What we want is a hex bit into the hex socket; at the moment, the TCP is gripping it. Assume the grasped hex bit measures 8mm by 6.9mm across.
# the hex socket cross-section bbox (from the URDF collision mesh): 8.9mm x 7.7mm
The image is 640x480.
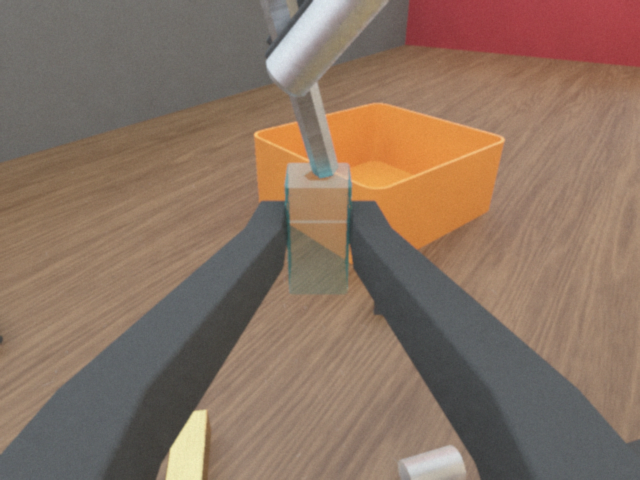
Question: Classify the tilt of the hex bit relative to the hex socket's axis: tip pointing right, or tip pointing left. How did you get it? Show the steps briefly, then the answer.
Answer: Tip at (326, 171)
30 mm back along its center line: (299, 76)
If it were straight, that would be at (327, 66)
The difference has a component of 27.2 px left
At about 3.87 px/mm, that's 27.2 / 3.87 = 7.0 mm
Its tail end leans asin(7.0 / 30) = 13° that way, so its tip points right
Answer: Right
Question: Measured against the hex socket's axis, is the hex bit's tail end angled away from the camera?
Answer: No
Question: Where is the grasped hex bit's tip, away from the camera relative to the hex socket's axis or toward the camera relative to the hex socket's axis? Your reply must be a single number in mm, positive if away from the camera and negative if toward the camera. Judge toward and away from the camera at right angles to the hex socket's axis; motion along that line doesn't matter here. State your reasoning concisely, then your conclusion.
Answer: Tip at (326, 171), hex socket at (318, 174)
Gap along the axis ≈ 1.1 mm
Pushed straight in, it lands at (326, 174)
Its miss has a component of 0.1 px toward the camera
Scale that way ≈ 1.38 px/mm
Offset = 0.1 / 1.38 = 0.1 mm
Answer: -0.1
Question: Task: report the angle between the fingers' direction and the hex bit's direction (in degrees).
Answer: 55°
